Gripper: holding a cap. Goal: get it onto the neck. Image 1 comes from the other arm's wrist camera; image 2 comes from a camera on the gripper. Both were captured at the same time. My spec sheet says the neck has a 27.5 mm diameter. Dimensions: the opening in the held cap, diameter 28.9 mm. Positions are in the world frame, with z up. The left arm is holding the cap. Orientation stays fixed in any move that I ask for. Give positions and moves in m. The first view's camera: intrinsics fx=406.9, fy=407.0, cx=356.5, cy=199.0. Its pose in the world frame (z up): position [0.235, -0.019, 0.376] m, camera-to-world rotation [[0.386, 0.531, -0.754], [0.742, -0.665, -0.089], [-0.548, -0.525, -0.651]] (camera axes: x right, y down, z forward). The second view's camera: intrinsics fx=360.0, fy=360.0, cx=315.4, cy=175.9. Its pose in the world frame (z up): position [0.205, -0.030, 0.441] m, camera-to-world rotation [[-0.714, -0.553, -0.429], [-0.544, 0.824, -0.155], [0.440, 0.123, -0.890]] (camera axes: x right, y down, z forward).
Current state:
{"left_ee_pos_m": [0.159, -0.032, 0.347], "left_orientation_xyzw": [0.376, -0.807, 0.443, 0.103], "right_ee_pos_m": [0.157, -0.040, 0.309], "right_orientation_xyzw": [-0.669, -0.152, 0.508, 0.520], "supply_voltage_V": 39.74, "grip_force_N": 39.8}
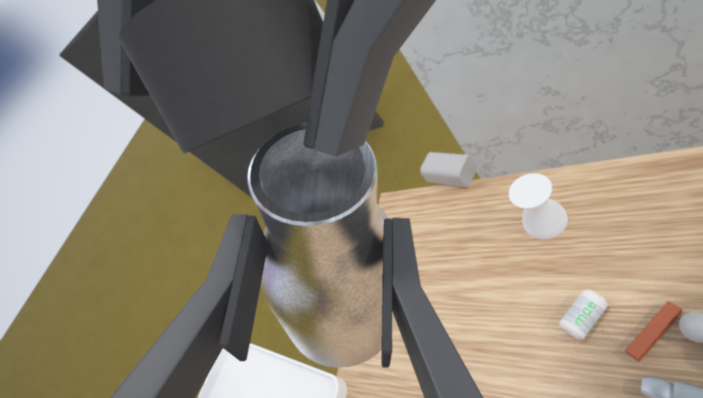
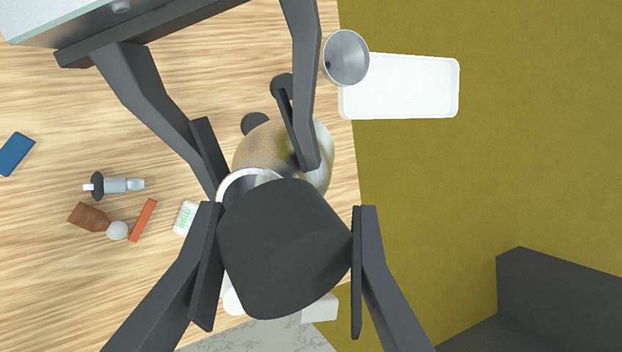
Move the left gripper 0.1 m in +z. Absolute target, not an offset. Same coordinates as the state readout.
[0.159, -0.032, 0.447]
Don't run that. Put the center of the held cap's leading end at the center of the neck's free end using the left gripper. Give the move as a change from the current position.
[0.001, -0.001, -0.015]
